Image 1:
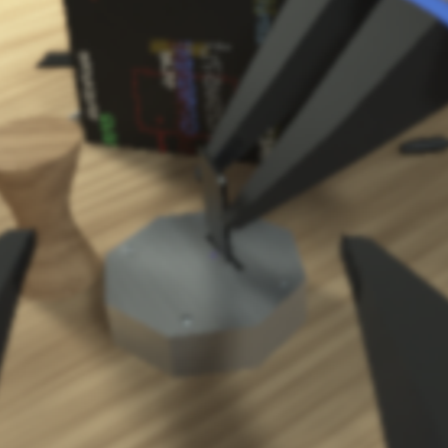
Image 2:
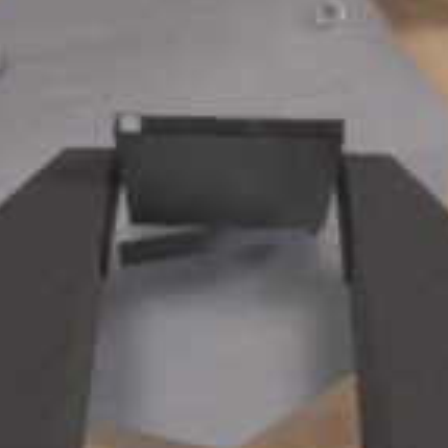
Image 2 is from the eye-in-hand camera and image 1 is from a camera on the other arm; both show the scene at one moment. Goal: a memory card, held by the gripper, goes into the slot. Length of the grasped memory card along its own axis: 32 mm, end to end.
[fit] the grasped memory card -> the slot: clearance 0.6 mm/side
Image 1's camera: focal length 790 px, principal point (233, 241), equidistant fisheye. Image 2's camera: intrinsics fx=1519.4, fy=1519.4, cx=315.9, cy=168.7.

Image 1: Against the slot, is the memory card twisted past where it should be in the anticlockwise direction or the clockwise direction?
clockwise
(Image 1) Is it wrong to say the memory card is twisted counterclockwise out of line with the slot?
Yes
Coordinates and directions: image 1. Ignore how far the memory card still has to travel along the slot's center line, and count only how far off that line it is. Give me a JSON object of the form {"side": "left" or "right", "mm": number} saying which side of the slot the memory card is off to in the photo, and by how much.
{"side": "left", "mm": 2}
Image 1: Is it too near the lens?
No
